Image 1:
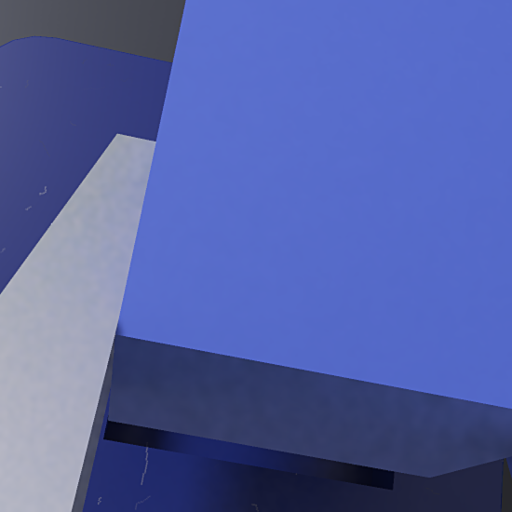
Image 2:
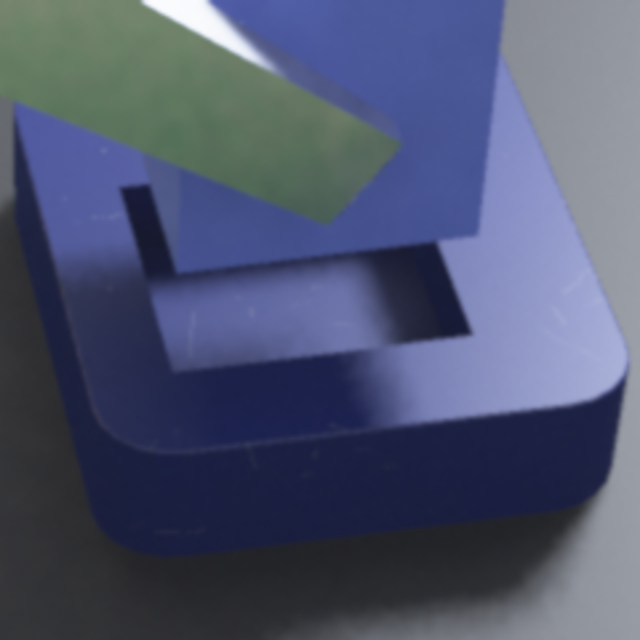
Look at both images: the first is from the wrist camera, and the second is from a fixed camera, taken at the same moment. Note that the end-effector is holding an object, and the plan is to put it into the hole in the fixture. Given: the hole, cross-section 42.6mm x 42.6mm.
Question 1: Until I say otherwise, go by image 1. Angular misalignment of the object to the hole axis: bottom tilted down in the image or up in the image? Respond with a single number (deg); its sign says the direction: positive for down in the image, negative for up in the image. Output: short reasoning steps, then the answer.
Bottom at x=293, y=293
30 mm back along its center line: x=353, y=211
If it were straight, that would be at x=352, y=209
The difference has a component of 1.2 px down in the image
At about 9.01 px/mm, that's 1.2 / 9.01 = 0.1 mm
Its tail end leans asin(0.1 / 30) = 0° that way
=> 0
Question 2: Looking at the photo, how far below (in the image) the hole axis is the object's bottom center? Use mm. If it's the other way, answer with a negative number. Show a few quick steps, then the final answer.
Bottom at x=293, y=293, hole at x=270, y=323
Gap along the axis ≈ 17.0 mm
Pushed straight in, it lands at x=270, y=326
Its miss has a component of 2.4 px down in the image
Scale that way ≈ 6.38 px/mm
Offset = 2.4 / 6.38 = 0.4 mm
=> 0.4
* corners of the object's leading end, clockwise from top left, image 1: x=168, y=126, x=450, y=186, x=429, y=477, x=107, y=420
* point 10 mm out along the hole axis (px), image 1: x=283, y=305
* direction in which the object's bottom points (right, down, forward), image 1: [-0.16, 0.34, 0.93]
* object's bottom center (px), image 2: x=295, y=162
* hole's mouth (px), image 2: x=291, y=259
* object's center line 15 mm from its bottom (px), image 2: x=301, y=72
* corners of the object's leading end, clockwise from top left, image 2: x=122, y=92, x=407, y=57, x=478, y=236, x=177, y=273
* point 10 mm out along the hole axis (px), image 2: x=295, y=202
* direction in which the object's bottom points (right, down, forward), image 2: [0.06, 0.65, 0.76]
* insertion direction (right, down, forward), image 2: [0.06, 0.65, 0.76]
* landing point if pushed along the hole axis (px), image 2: x=289, y=259
